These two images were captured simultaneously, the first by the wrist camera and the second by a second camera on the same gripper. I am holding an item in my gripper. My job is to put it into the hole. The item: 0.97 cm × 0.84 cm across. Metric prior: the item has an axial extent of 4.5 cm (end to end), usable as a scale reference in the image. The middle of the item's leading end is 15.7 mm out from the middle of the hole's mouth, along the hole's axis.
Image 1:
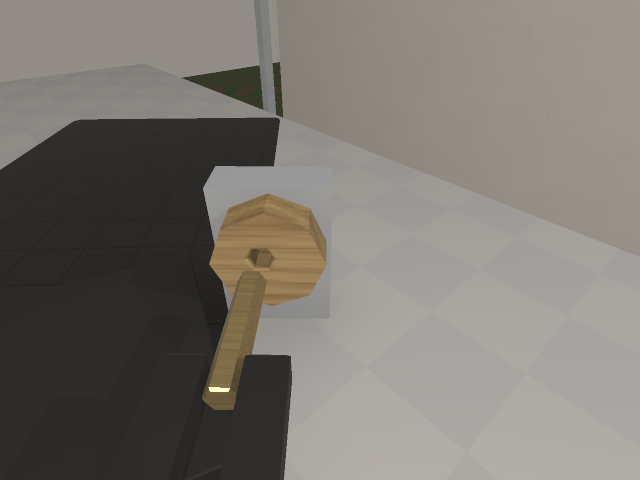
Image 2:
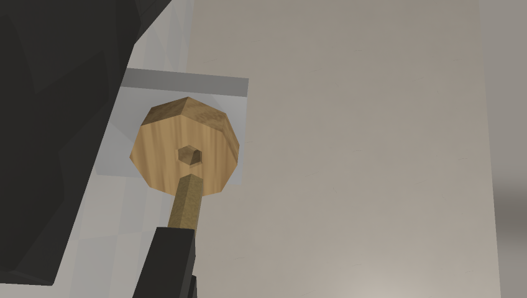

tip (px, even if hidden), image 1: x=252, y=279
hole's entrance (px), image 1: x=260, y=260
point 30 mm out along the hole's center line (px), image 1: x=246, y=320
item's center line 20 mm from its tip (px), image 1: x=241, y=323
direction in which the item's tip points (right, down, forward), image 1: [0.00, -0.55, 0.84]
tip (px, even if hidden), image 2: x=192, y=182
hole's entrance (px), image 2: x=188, y=156
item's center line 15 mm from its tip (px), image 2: x=185, y=211
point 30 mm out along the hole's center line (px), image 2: x=172, y=209
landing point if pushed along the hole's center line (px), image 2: x=198, y=157
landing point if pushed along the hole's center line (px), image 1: x=259, y=251
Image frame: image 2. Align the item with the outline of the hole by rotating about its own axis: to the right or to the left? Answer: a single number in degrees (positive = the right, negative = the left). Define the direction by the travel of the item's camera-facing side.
0
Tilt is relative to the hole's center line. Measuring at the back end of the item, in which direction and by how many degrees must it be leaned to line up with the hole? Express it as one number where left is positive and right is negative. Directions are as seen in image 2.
+2°
